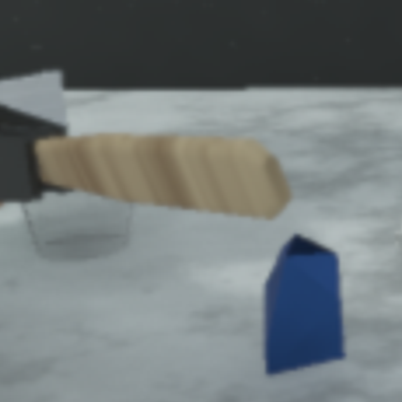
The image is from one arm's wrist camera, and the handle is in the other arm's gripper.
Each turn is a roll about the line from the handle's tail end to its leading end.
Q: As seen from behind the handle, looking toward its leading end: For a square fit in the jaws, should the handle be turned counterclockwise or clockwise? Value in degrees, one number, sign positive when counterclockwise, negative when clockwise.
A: +17.8

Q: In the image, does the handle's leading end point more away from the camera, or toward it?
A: toward

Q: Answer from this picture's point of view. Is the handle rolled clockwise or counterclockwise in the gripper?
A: counterclockwise

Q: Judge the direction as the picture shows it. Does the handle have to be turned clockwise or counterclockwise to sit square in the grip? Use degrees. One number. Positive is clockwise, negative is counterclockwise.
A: +17.8
